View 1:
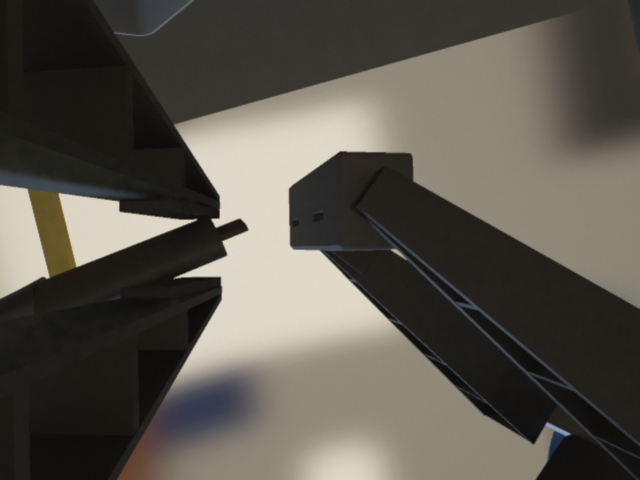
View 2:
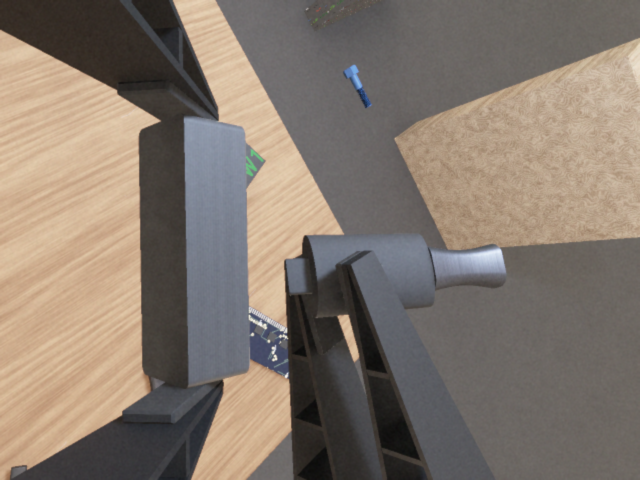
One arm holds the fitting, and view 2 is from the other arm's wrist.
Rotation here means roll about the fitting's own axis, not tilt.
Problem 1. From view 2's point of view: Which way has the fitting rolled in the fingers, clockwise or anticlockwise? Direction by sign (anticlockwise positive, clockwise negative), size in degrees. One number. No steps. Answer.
15
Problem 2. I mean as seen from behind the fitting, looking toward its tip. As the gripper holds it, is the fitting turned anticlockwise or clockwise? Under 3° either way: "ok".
Clockwise
